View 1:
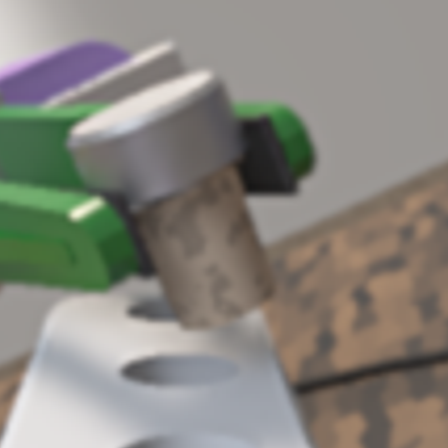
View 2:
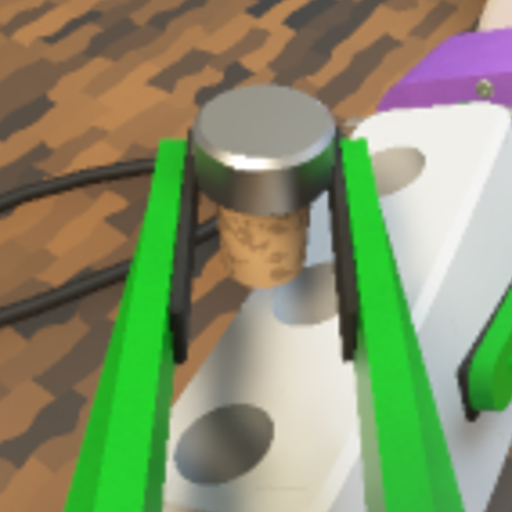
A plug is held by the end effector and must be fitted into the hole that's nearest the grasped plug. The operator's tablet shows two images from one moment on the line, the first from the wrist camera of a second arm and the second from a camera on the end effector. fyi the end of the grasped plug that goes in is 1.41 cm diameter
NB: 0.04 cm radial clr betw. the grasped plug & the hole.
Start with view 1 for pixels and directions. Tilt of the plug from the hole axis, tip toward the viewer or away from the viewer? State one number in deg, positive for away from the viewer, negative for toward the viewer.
+6

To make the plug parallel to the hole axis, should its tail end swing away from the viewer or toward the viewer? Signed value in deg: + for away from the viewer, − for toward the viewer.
+6

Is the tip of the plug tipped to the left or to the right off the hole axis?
Right

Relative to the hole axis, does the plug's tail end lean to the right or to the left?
Left

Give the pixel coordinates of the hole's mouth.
(179, 369)

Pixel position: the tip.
(228, 305)

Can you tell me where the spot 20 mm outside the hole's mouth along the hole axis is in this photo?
(177, 208)

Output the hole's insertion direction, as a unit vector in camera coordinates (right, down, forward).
[0.02, 0.99, 0.10]

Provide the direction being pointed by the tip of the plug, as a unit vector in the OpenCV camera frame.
[0.39, 0.91, 0.17]

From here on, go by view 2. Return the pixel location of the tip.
(264, 258)

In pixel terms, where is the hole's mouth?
(316, 293)

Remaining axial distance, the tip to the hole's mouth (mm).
8 mm

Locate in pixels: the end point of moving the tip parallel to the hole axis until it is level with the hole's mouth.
(282, 293)

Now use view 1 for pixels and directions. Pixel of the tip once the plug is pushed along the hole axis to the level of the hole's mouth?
(228, 366)
